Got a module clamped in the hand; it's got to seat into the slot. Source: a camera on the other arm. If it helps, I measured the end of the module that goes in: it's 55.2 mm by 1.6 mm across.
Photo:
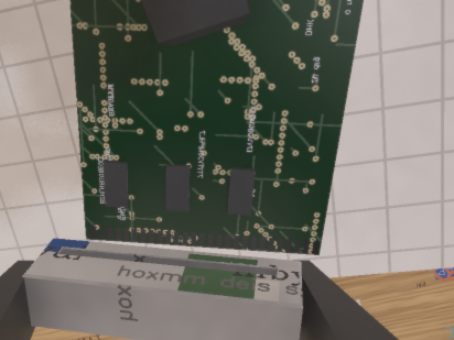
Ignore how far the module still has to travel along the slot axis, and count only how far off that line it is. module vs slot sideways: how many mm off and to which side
8.9 mm, right

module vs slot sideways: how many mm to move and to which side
8.9 mm, left

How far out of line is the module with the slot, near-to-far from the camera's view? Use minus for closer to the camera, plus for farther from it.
-6.0 mm

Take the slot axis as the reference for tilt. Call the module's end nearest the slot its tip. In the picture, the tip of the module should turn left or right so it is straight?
right

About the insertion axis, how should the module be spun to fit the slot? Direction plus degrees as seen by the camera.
CW 6°

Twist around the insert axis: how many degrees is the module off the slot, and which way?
6°, counterclockwise

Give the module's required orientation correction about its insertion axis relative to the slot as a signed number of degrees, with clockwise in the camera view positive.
6°
